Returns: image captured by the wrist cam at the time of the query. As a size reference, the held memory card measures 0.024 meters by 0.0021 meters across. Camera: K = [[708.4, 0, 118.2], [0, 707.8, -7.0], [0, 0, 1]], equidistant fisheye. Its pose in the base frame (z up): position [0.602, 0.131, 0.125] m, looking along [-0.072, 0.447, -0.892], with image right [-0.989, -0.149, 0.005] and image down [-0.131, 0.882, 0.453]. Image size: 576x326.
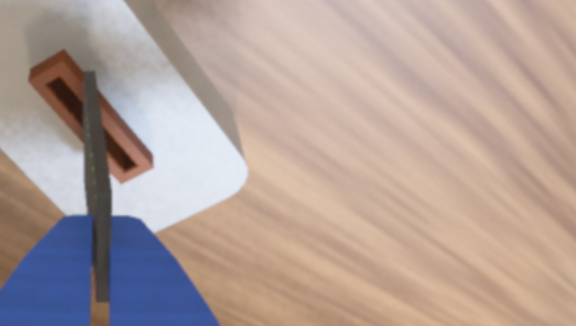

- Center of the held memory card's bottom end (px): (88, 125)
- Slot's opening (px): (93, 127)
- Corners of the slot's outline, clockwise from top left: (46, 84), (59, 77), (136, 165), (124, 172)
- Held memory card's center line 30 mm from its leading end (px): (102, 243)
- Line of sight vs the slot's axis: 38 deg
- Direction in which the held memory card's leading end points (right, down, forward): [-0.10, -0.44, 0.89]

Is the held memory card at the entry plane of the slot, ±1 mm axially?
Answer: Yes
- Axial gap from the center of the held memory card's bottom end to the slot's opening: 0.4 mm
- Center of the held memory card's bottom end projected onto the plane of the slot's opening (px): (88, 123)

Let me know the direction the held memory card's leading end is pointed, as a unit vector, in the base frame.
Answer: [0.09, 0.02, -1.00]

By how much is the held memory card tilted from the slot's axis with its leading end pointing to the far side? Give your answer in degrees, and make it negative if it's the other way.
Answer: +1

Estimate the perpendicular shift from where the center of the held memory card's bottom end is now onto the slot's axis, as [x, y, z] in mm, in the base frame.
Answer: [-0.9, 0.6, 0.0]

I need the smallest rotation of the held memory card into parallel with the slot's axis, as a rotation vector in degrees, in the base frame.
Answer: [-1, 5, 0]

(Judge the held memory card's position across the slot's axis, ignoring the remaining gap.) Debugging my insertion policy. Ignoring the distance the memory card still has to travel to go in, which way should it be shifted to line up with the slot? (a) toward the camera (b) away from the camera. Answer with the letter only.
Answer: b

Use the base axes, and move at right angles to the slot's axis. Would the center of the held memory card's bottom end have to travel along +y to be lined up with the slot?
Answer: Yes

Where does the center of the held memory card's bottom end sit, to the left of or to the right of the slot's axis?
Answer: Left

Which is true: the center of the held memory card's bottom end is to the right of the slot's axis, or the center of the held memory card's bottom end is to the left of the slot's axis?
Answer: Left

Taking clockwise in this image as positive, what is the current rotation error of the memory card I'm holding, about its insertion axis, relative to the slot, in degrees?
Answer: +36°

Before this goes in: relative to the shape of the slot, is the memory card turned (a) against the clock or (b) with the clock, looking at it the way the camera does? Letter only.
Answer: b
